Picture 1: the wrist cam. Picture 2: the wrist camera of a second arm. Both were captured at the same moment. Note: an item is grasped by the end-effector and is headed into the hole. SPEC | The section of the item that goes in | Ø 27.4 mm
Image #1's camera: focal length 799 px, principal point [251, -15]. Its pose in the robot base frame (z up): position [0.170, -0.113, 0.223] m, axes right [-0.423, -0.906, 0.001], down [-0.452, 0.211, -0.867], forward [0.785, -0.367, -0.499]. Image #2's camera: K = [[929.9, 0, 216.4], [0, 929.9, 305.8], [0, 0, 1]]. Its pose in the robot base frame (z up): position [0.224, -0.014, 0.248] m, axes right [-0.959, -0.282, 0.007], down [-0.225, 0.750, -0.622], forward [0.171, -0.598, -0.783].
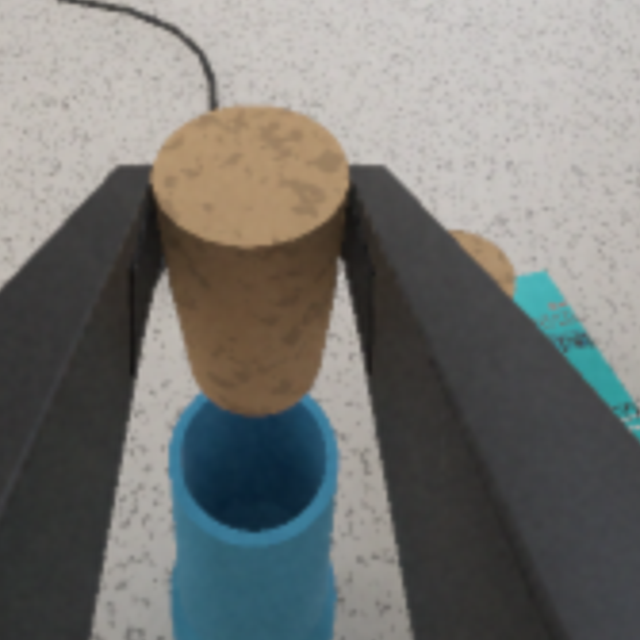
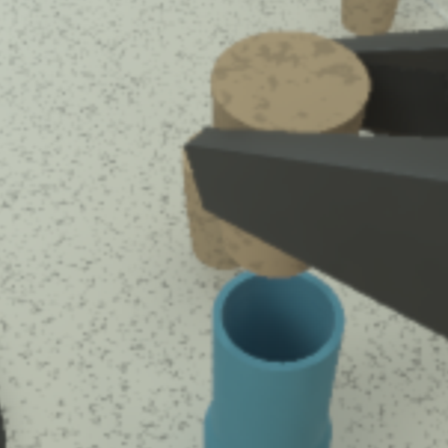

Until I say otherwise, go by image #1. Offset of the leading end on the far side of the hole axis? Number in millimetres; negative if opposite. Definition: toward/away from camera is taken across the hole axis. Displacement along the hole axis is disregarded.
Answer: 2.9

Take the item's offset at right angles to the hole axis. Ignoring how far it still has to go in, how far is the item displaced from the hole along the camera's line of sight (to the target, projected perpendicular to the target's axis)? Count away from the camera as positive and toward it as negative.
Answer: +2.9 mm

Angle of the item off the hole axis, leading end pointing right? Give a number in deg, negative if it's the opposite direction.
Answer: 1

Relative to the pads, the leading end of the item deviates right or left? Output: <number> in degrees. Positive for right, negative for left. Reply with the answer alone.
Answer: 1
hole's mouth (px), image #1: [253, 452]
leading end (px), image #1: [255, 350]
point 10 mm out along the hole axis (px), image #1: [253, 420]
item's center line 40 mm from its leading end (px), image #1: [250, 184]
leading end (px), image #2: [275, 236]
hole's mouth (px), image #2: [278, 315]
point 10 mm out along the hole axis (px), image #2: [280, 289]
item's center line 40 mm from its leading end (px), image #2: [288, 94]
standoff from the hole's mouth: 25.8 mm
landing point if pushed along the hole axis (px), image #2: [269, 308]
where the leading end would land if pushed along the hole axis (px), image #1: [255, 436]

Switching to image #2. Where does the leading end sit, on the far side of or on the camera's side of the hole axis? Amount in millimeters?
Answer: far side, 1.9 mm

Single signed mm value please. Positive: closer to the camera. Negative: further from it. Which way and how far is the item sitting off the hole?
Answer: -1.9
